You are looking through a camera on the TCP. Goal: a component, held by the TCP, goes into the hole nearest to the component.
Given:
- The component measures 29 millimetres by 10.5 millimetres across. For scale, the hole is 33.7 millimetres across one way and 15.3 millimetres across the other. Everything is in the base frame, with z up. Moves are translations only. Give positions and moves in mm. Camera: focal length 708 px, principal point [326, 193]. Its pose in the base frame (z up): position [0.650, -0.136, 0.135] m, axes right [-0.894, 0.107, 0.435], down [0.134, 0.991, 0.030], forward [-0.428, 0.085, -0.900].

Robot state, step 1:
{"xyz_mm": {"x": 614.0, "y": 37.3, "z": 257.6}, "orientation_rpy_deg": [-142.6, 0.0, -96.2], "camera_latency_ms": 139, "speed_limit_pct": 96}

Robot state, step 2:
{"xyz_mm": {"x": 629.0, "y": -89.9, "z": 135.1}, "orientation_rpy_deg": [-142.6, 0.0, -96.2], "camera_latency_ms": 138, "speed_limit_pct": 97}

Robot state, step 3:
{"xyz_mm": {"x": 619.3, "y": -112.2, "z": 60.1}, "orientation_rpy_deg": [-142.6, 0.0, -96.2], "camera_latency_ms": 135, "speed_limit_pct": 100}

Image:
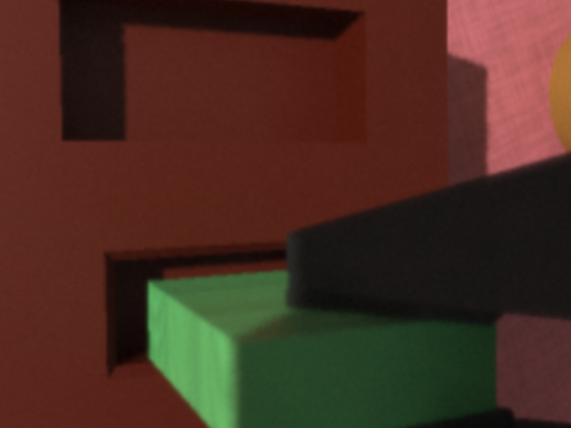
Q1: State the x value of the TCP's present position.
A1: 619.3

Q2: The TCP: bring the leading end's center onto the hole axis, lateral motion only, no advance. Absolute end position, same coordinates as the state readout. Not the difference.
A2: {"x": 620.3, "y": -112.3, "z": 60.1}
